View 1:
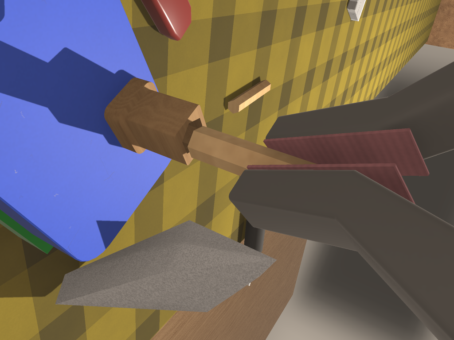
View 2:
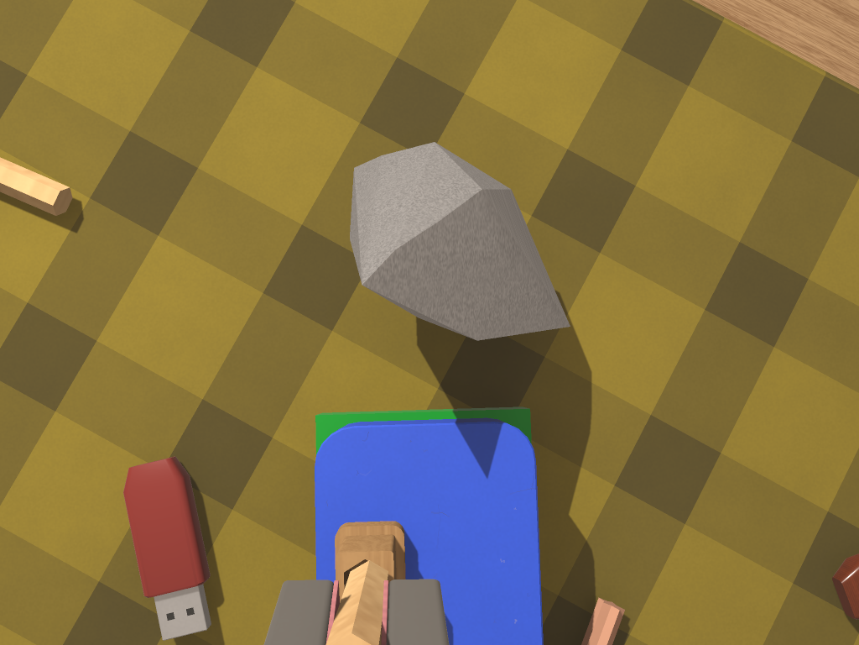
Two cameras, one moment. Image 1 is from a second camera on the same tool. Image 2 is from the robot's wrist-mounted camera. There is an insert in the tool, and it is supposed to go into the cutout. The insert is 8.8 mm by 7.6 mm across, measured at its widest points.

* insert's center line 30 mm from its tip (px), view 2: (358, 633)
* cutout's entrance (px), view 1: (193, 135)
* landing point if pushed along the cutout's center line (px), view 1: (192, 139)
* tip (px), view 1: (197, 141)
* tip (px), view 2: (369, 582)
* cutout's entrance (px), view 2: (365, 584)
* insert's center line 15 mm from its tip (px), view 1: (247, 159)
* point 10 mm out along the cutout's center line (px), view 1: (226, 147)
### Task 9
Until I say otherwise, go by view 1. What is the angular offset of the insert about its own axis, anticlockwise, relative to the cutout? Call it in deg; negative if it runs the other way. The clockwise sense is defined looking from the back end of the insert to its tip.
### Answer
-1.6
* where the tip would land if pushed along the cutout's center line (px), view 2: (369, 580)
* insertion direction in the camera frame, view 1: [-0.86, -0.32, 0.40]
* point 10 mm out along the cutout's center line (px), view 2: (362, 598)
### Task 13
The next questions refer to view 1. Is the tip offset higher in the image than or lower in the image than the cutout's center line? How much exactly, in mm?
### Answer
lower, 1.1 mm
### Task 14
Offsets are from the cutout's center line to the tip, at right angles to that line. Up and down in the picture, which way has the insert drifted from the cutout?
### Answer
Down
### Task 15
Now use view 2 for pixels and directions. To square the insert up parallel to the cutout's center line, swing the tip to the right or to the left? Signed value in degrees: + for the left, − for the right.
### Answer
0.0
